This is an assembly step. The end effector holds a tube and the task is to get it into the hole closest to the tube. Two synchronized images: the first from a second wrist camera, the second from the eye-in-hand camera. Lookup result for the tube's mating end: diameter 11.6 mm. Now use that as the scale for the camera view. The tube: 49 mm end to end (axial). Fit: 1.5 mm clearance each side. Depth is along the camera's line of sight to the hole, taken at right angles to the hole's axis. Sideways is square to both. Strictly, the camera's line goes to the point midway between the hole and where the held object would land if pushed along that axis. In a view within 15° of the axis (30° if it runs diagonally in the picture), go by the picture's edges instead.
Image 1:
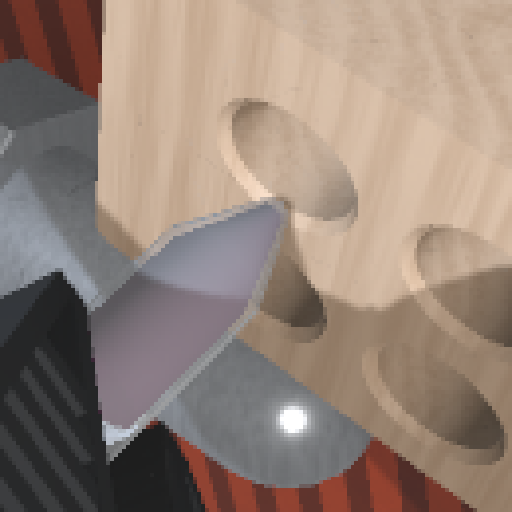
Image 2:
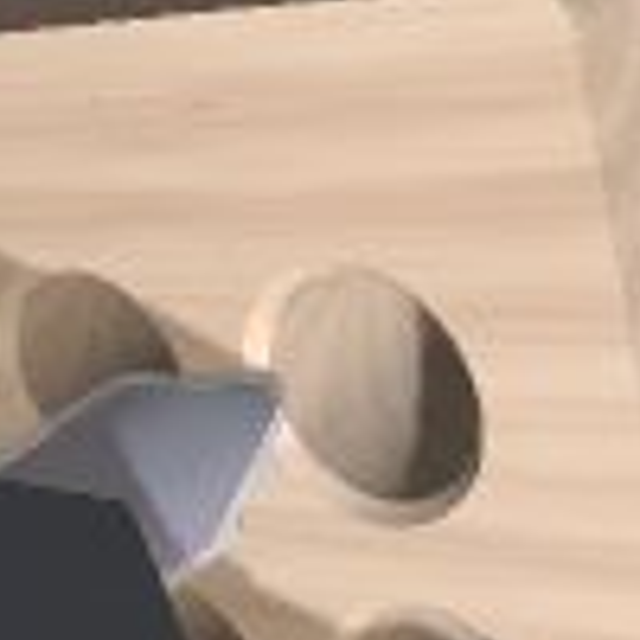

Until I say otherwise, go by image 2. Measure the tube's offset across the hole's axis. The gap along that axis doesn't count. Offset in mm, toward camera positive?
-6 mm
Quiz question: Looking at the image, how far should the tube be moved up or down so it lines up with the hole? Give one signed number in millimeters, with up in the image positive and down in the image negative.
-3 mm
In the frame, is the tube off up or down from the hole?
up
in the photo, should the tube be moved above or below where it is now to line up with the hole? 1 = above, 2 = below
2
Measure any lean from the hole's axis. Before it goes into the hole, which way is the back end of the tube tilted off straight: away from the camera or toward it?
The back end is tilted 4° toward the camera.
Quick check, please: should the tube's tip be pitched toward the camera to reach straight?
Yes
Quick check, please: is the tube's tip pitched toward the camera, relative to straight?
No
